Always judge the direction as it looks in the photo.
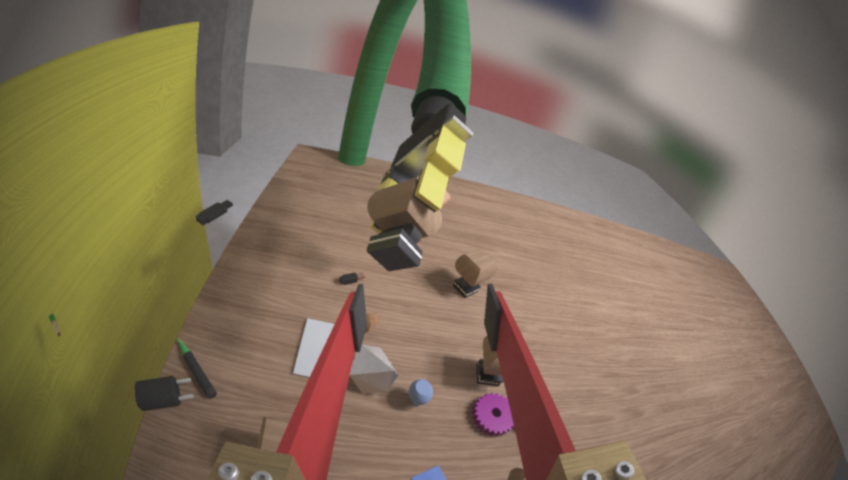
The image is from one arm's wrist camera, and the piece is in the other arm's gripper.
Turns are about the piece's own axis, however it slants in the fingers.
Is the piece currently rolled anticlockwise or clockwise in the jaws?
Clockwise
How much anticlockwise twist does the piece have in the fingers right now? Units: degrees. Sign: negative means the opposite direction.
-19.3
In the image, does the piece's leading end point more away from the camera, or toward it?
Toward
